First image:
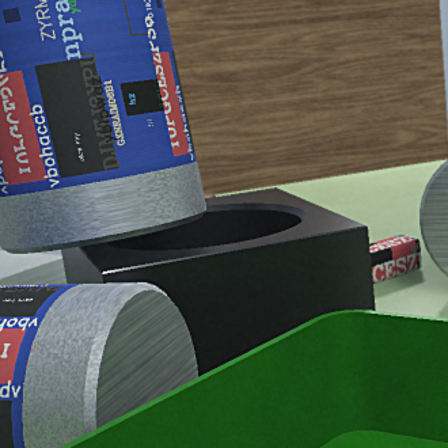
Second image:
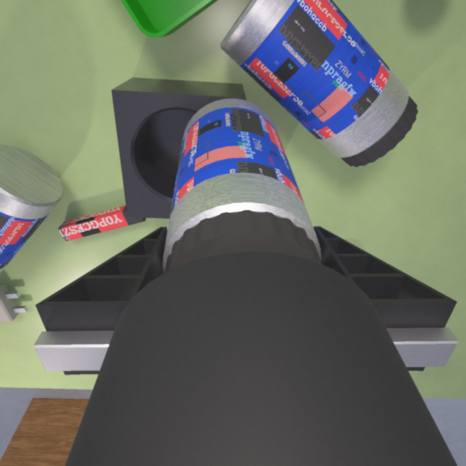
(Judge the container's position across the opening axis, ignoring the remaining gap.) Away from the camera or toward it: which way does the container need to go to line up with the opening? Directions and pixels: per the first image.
away

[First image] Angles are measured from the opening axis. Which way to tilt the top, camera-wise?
Toward the camera.

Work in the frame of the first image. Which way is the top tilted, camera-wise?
Away from the camera.

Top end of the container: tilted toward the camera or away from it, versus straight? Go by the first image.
Away

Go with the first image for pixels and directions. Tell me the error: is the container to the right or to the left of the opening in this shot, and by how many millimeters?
To the left, 32.3 millimeters

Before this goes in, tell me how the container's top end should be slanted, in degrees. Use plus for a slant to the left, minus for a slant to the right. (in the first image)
-3°

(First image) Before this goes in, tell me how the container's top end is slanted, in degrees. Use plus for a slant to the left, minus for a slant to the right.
+3°

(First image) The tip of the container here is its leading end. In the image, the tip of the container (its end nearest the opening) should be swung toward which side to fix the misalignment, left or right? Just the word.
left
